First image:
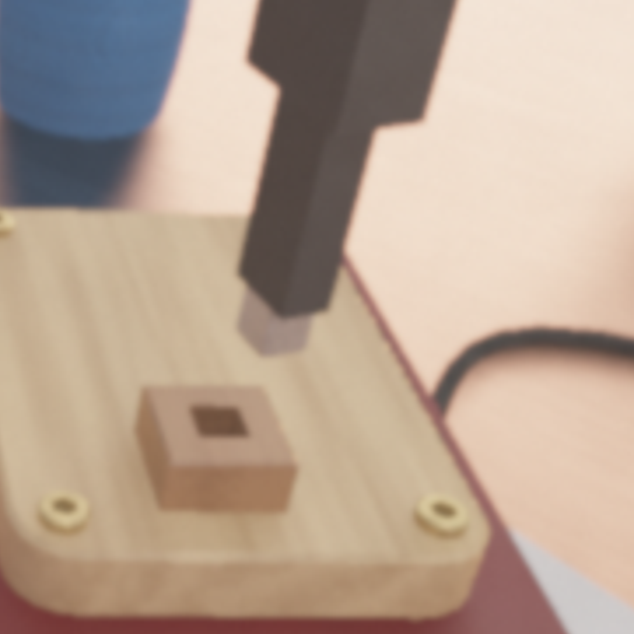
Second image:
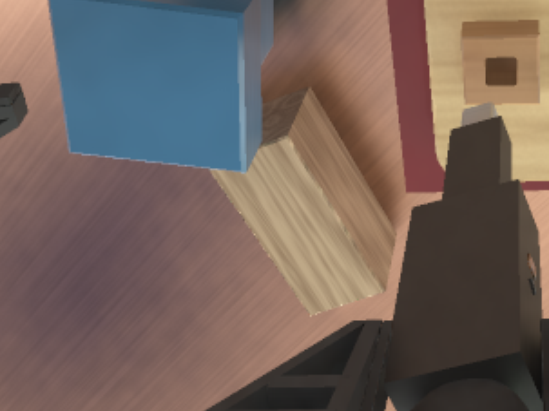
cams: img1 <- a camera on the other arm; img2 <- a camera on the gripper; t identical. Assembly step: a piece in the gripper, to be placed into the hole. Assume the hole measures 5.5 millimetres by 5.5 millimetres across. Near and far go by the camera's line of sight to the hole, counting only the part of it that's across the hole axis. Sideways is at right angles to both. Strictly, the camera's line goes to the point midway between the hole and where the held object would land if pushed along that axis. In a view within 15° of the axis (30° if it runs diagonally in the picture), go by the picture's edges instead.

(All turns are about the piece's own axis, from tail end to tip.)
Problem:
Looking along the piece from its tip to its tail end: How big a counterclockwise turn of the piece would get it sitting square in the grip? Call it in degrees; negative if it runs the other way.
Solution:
17
